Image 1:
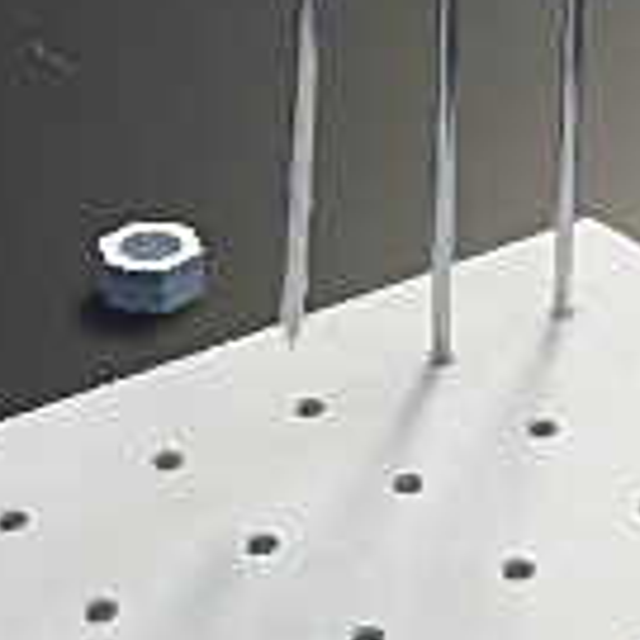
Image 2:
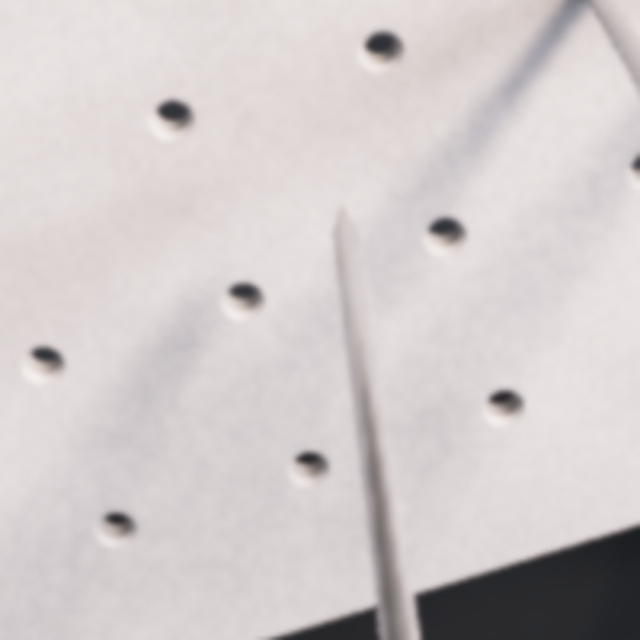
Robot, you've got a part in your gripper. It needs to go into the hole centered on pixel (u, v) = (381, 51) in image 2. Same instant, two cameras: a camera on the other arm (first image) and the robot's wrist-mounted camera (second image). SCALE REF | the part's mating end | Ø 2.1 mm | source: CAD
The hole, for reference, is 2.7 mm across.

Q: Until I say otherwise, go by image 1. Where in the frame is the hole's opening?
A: (308, 407)
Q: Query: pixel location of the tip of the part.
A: (290, 348)
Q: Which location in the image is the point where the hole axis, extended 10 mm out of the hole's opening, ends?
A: (308, 321)
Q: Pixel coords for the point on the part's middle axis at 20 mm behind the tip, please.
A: (299, 179)
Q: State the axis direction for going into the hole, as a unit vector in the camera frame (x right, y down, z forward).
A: [-0.02, 0.94, 0.35]
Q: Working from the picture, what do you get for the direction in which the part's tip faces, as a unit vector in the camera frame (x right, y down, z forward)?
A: [-0.07, 0.87, 0.49]
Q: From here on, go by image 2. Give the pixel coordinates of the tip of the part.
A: (342, 207)
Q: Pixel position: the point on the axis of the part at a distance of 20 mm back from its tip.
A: (369, 406)
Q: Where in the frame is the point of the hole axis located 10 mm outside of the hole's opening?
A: (395, 107)
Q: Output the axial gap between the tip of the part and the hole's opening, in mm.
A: 11
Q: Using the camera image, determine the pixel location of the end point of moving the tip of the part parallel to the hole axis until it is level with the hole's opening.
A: (330, 136)
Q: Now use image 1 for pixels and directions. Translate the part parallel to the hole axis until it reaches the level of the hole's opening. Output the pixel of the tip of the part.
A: (291, 450)
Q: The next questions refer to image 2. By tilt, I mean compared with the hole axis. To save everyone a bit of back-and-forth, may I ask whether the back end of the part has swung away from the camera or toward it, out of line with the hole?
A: Away
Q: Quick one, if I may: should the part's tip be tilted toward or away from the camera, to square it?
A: Away
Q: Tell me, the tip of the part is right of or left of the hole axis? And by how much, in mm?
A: 5 mm left
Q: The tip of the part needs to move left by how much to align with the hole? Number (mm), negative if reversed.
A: -5
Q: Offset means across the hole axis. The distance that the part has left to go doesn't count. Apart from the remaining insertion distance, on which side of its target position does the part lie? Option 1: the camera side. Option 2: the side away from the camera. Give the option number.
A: 2
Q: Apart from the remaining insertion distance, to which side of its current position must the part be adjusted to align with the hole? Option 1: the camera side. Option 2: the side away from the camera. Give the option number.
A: 1
